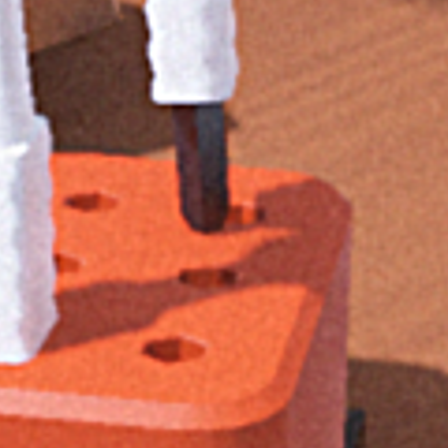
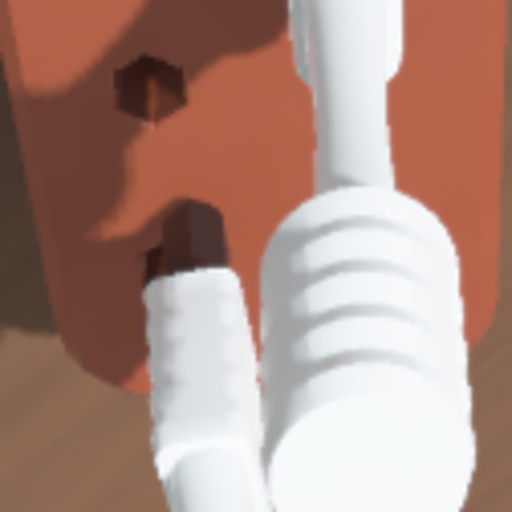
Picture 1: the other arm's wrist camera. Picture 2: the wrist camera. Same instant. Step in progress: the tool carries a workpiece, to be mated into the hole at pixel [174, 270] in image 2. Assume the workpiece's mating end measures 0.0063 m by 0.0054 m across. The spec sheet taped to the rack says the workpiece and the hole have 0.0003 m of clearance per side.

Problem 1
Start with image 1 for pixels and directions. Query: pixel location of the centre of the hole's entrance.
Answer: x=238, y=212

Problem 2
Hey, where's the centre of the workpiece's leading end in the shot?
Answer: x=206, y=228

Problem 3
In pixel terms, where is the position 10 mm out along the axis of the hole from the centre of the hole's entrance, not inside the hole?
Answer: x=239, y=125

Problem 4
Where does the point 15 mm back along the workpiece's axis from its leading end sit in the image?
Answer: x=197, y=94

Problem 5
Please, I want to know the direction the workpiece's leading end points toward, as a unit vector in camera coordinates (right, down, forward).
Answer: [0.03, 0.83, 0.56]

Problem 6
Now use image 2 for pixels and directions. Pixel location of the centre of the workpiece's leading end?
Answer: x=193, y=216

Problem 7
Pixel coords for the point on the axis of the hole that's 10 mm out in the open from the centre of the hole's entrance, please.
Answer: x=171, y=343

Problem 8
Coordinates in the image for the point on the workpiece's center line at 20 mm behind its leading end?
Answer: x=204, y=359

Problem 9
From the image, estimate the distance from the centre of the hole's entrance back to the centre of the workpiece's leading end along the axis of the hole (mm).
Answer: 0

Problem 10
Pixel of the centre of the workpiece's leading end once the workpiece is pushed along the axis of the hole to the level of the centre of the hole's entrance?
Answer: x=193, y=214

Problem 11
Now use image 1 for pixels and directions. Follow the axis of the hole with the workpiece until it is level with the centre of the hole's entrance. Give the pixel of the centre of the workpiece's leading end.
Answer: x=206, y=230

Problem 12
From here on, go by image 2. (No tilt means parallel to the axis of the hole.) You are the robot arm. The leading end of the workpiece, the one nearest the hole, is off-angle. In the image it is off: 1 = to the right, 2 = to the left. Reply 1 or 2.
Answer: 2

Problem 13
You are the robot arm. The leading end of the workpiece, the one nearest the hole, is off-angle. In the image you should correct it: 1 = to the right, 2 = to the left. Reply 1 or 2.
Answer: 1

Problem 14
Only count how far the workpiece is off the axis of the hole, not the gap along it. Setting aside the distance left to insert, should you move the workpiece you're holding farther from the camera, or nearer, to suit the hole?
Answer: Farther

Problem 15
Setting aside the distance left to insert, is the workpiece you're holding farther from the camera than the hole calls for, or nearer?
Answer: Nearer

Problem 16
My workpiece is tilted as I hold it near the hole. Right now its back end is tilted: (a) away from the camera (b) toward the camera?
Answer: b

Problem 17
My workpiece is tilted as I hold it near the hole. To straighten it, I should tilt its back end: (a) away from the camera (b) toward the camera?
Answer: a
